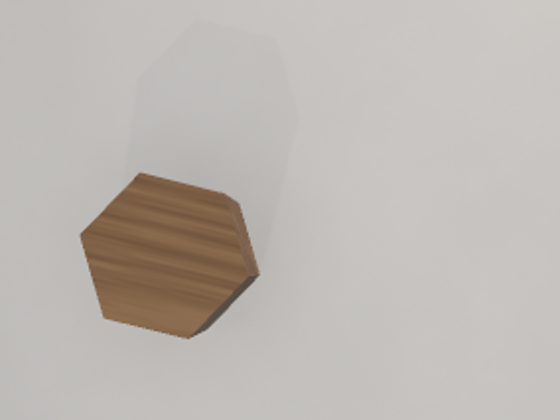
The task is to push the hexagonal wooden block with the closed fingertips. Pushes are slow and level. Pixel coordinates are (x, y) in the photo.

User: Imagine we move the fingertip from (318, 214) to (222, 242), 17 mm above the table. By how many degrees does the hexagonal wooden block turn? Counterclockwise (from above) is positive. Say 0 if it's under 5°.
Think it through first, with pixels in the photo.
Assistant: In the photo, it goes mostly left.
The center of mass is at (176, 256).
The push's line passes through the center of mass.
Pushing left, through the center of mass, slides it with almost no turn.
Answer: 0
